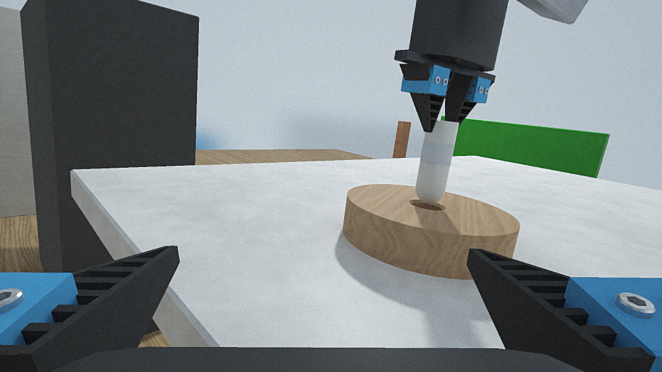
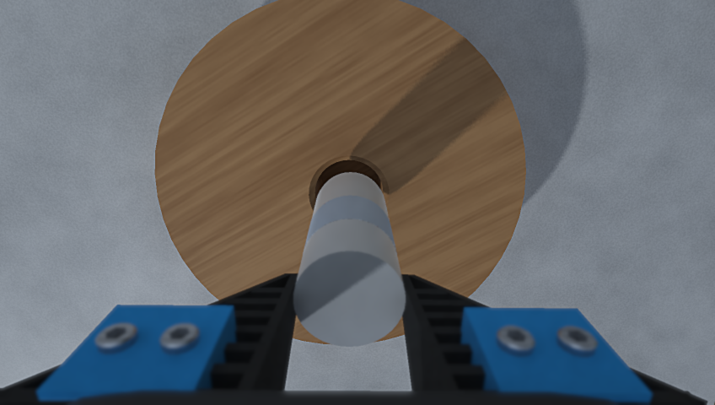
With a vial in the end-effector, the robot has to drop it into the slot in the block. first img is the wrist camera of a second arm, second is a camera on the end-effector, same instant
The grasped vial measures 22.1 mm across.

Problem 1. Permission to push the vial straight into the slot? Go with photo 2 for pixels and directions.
Yes. It's lined up and straight, so slide it straight in.
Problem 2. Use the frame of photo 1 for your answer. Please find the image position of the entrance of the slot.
(427,204)
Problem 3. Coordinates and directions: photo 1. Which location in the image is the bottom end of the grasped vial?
(427,202)
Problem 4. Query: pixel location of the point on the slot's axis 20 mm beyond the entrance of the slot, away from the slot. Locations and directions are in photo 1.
(431,179)
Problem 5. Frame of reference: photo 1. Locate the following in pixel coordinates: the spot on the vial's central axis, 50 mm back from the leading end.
(439,137)
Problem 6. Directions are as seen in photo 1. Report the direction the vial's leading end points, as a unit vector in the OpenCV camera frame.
[-0.12, 0.97, 0.23]
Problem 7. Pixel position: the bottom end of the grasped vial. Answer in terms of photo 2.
(350,195)
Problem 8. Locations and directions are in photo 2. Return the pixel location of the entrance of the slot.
(349,195)
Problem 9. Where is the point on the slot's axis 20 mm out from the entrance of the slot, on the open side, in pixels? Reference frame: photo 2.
(348,217)
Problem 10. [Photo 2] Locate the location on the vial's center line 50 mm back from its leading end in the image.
(349,270)
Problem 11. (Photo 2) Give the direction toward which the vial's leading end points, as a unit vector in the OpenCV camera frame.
[-0.01, -0.35, 0.94]
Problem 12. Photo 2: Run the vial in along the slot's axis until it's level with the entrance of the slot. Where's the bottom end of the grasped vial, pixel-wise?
(350,193)
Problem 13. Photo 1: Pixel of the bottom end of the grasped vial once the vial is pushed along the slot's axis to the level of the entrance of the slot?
(427,205)
